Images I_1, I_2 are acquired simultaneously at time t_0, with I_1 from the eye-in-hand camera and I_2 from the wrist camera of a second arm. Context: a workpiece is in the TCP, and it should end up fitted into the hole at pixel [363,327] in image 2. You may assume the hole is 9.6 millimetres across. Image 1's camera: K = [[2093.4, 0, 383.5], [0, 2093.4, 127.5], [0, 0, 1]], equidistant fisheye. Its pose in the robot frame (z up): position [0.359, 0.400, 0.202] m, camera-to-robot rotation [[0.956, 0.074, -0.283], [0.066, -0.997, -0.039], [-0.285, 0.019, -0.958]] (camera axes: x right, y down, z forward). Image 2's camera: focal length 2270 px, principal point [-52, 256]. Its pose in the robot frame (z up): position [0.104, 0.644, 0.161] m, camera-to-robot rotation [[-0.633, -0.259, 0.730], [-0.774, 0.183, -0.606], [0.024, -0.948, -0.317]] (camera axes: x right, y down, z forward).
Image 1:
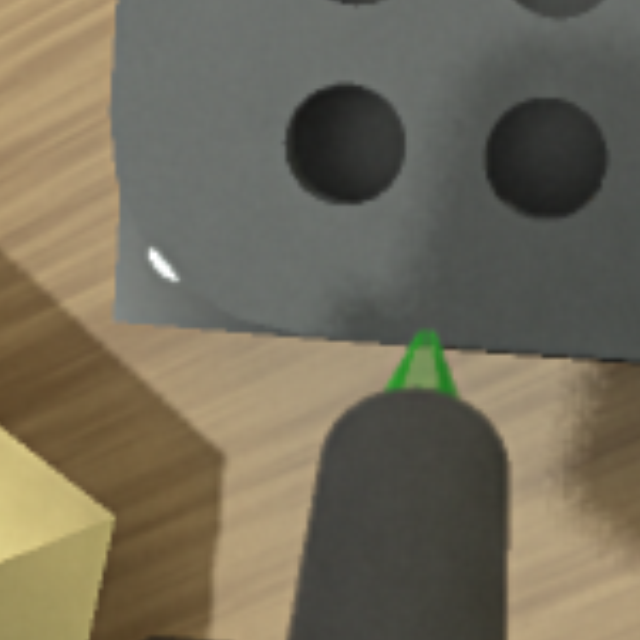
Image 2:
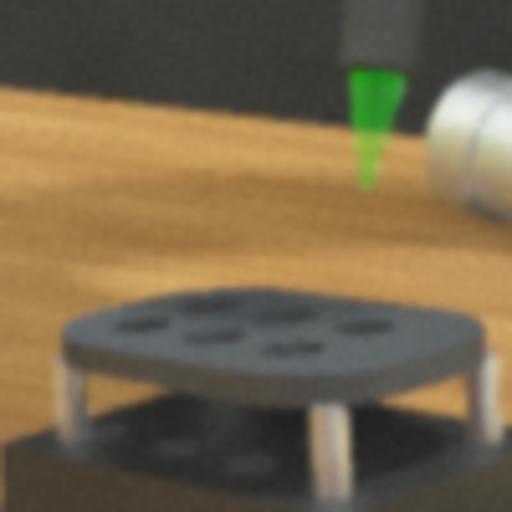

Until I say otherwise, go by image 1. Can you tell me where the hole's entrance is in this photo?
[345, 144]

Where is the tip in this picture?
[426, 340]

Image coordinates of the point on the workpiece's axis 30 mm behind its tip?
[404, 569]

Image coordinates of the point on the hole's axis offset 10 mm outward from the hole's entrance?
[328, 150]

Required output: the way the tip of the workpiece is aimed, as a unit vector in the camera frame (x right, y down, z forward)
[0.06, -0.34, 0.94]

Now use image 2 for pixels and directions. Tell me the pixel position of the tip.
[365, 188]

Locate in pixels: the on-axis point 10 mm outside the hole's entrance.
[359, 261]

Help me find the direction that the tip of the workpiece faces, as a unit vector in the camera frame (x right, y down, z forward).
[-0.11, 0.99, -0.07]

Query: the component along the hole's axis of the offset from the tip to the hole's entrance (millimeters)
18.4 mm

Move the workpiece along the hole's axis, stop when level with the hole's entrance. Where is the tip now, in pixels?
[372, 304]

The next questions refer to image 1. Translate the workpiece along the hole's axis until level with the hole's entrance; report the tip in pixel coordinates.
[447, 309]

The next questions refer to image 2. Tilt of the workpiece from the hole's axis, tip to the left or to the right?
Left

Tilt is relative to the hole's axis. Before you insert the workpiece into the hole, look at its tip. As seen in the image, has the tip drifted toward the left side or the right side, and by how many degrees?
The left side, 9 degrees

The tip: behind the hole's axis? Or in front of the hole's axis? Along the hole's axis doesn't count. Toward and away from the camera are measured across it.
Behind

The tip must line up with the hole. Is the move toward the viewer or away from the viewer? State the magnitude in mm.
Toward, 15.2 mm

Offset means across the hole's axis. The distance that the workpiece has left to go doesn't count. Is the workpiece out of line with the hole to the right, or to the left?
right

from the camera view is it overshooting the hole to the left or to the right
to the right

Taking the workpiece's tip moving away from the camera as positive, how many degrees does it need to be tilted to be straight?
16°

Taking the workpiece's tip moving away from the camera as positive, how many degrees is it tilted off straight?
-16°
